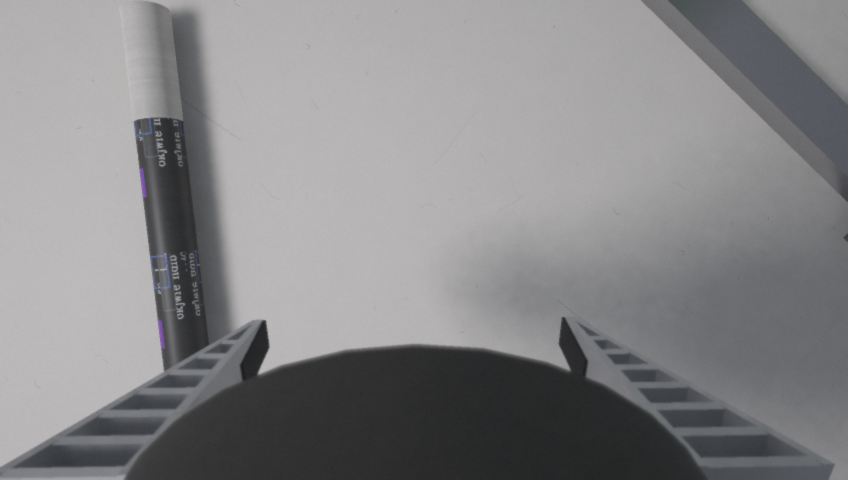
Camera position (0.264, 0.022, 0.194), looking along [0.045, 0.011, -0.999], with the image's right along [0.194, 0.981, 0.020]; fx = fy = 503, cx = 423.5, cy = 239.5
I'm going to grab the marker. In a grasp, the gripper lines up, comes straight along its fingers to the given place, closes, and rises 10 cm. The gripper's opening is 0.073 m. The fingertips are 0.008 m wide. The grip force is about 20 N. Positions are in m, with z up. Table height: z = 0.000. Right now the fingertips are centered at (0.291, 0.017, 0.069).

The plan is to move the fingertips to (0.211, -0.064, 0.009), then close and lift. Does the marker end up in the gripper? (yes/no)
yes

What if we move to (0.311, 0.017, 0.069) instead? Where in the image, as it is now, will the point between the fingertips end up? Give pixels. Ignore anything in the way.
(430, 409)

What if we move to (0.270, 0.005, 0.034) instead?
(363, 250)
